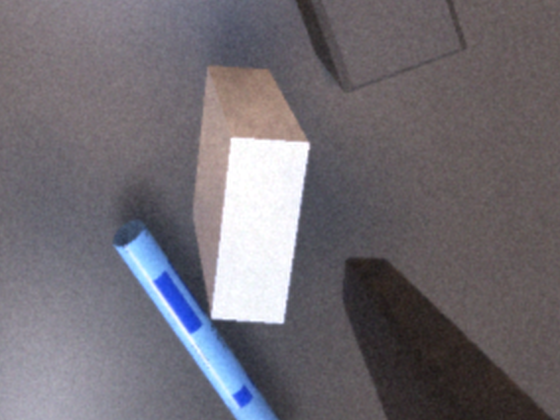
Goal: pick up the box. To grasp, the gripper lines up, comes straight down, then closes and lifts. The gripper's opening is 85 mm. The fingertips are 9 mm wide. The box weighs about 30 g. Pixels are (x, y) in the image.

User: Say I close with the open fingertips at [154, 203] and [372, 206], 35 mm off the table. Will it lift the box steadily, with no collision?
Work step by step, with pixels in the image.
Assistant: Way in: clear.
The fingers overlap it by 30 mm from their tips.
Width at the pads: 27 mm
Once gripped, the pads press on it head-on.
Weight: about 30 g
Center of mass: [242, 183], 8 mm horizontally from the middle of where it's gripped
The pads can hold that.
Answer: Yes.
